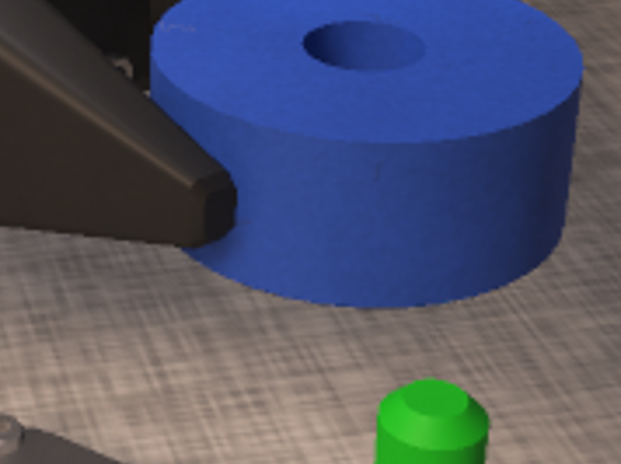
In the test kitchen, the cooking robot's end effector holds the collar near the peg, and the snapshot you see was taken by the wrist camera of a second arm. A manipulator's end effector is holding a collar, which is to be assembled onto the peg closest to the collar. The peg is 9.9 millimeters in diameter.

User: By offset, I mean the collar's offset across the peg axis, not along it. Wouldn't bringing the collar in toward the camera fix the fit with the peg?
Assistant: Yes
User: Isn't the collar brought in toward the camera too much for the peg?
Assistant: No
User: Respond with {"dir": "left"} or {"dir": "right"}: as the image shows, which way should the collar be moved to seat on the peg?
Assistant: {"dir": "right"}
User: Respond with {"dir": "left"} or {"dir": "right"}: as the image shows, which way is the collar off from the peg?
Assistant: {"dir": "left"}
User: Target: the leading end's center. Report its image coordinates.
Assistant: (354, 200)
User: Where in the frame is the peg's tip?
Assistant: (435, 398)
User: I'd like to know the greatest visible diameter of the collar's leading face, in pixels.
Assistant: 415 px
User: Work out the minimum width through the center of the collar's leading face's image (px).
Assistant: 197 px
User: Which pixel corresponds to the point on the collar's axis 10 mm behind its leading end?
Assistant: (360, 99)
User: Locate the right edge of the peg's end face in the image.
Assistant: (468, 401)
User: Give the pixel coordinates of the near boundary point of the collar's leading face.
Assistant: (340, 308)
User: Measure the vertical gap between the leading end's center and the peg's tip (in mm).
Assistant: 15.6 mm
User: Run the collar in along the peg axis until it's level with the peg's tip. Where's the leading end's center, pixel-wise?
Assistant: (344, 346)
